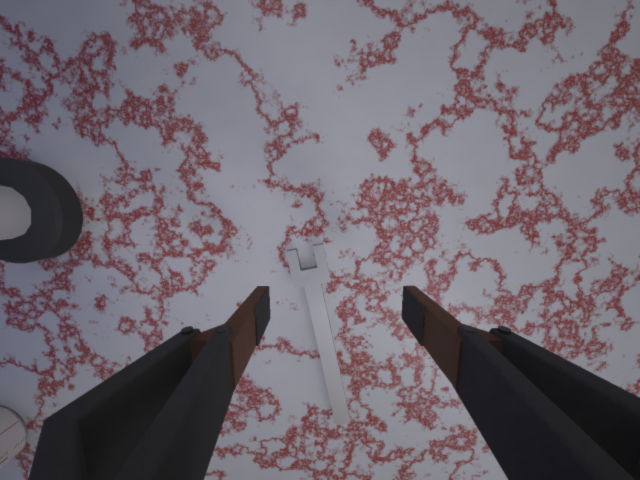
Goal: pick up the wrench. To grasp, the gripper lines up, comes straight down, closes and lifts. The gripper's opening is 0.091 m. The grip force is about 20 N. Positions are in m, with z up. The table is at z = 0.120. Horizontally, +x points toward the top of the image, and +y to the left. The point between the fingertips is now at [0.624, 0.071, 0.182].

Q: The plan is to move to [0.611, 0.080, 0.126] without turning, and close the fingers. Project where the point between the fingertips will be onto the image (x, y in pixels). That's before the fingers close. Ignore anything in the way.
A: [322, 290]

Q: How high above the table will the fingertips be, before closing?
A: 0.006 m

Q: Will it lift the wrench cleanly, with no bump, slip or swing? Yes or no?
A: Yes

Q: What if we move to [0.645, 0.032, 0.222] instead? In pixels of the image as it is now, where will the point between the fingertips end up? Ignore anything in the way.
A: [416, 297]

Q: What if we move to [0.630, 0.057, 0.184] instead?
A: [355, 295]

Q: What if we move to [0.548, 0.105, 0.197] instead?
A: [285, 418]

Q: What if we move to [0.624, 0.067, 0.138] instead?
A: [336, 280]

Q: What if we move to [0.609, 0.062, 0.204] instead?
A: [351, 340]

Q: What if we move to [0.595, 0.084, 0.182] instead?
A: [316, 341]

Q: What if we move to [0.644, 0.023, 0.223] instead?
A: [435, 299]

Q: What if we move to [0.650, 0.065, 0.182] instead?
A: [345, 266]
